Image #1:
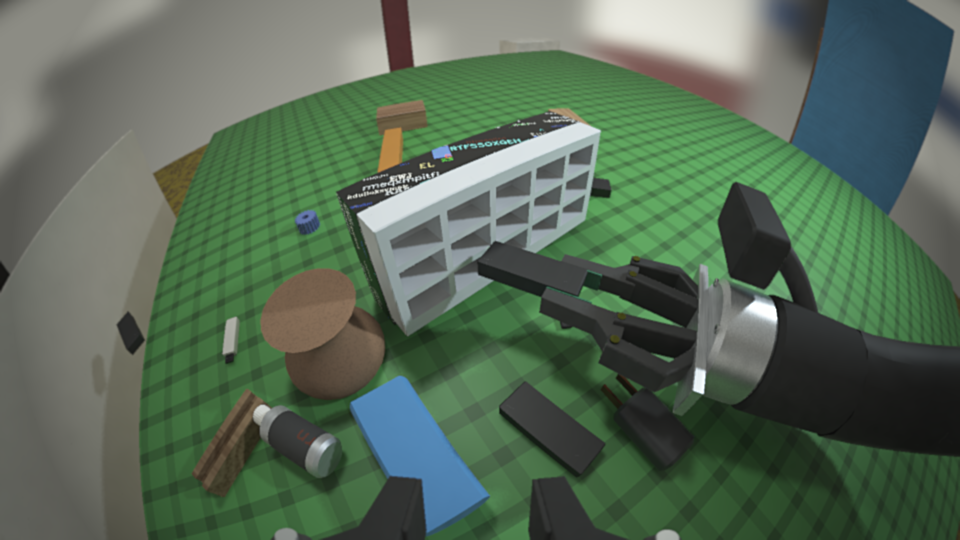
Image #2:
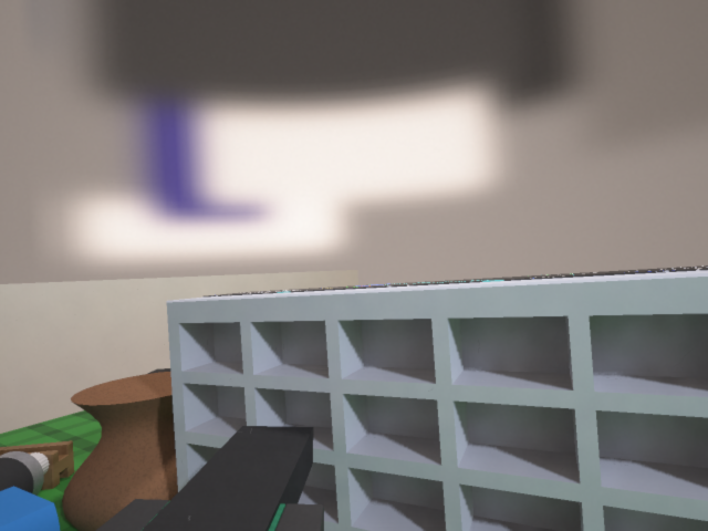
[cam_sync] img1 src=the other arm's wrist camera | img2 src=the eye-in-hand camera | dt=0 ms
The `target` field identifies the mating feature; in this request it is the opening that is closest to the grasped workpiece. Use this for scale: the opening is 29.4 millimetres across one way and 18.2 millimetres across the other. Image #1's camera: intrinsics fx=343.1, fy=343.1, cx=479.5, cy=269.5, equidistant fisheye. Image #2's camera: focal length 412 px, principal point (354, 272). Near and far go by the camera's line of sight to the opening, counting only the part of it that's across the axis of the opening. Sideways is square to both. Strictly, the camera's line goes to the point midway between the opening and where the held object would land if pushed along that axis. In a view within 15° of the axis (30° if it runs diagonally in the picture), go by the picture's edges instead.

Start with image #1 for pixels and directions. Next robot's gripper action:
Tilt the grasped workpiece's rear end 18° toward the bottom of the picture and 12° toward the viewer, pivoting on its tip. Turn it 3° anticlockwise, as seen from its rear end. Move the grasped workpiece 4.1 mm toward the viewer. Then guide it straight in.
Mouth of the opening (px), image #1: (472, 244)
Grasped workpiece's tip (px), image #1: (485, 257)
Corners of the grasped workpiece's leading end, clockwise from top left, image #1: (493, 241), (493, 253), (477, 272), (477, 261)
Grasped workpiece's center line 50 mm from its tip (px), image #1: (567, 284)
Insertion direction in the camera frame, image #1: [-0.64, -0.53, 0.55]
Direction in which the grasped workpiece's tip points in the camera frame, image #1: [-0.88, -0.31, 0.37]
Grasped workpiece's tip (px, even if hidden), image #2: (278, 442)
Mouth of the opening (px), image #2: (292, 417)
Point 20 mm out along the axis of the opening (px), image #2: (252, 441)
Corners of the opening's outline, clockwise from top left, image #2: (254, 387), (329, 392), (333, 451), (257, 441)
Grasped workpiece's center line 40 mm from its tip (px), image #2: (230, 518)
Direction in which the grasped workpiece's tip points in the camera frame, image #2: [0.06, 0.03, 1.00]
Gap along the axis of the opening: 10.4 mm
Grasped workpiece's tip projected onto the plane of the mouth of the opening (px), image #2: (297, 430)
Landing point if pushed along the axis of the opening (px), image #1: (474, 248)
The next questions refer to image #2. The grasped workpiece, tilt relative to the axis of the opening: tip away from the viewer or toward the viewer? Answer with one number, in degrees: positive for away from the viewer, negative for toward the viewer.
+19
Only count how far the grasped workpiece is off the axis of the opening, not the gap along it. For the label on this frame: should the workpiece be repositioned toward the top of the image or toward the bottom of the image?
Top
